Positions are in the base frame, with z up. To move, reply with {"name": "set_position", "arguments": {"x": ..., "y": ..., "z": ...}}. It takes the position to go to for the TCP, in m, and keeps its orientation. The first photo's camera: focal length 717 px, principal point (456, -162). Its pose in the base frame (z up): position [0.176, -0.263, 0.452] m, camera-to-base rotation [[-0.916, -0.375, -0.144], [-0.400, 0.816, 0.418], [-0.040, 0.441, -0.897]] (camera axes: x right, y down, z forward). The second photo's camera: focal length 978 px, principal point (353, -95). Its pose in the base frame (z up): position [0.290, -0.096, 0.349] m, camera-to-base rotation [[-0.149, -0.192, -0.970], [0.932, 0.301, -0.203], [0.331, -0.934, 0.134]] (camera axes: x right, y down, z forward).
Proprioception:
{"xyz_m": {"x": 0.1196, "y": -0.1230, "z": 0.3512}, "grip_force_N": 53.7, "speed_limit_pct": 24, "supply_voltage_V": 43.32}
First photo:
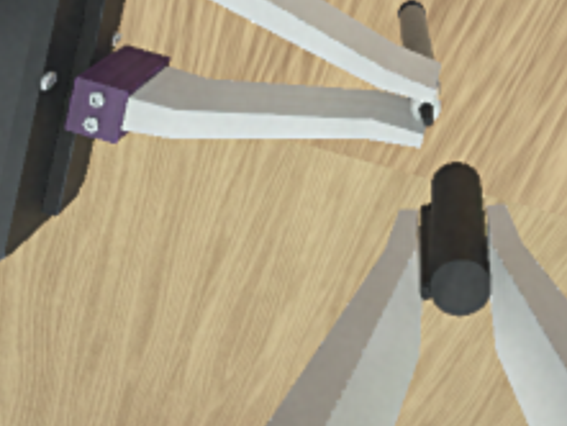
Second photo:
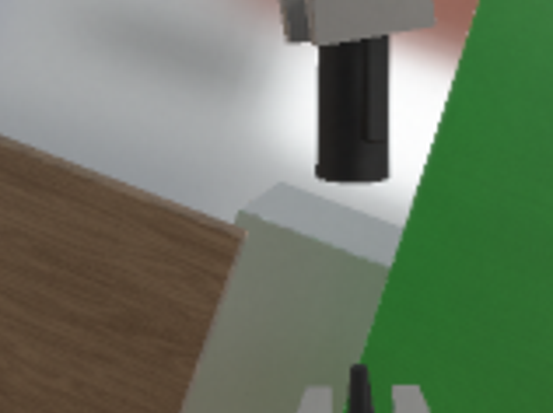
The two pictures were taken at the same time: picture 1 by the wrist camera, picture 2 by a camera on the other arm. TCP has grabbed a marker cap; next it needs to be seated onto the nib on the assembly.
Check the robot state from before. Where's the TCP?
{"x": 0.1196, "y": -0.1230, "z": 0.3512}

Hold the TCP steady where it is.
{"name": "set_position", "arguments": {"x": 0.1196, "y": -0.1230, "z": 0.3512}}
